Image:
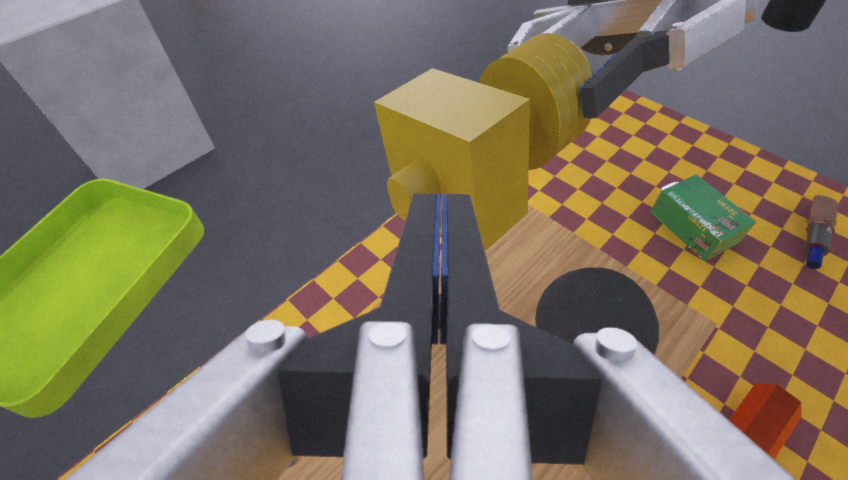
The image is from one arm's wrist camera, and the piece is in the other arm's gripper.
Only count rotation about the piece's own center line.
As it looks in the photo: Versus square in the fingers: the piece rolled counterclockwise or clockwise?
Clockwise
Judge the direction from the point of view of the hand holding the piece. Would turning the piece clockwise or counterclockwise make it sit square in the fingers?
Clockwise
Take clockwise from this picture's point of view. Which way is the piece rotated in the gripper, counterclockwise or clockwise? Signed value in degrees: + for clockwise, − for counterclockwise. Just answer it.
13
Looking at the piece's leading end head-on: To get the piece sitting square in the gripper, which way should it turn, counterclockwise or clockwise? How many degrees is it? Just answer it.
13° counterclockwise
